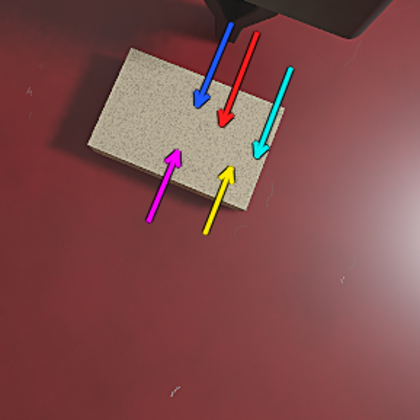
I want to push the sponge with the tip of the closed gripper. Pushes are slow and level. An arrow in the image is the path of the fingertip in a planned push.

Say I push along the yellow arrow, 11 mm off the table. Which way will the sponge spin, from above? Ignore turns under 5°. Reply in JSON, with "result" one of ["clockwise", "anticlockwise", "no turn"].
{"result": "anticlockwise"}
